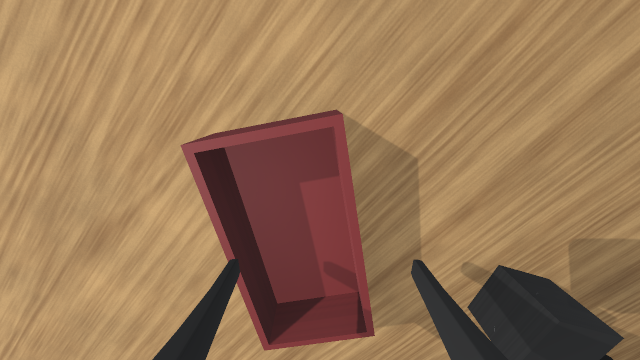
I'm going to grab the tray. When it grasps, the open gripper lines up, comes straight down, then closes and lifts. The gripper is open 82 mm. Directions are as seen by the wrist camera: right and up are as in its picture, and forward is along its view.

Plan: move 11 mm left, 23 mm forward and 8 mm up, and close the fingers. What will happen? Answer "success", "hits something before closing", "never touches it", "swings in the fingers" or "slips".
success

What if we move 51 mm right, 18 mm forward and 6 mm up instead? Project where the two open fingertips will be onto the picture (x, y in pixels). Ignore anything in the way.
[342, 242] and [489, 243]
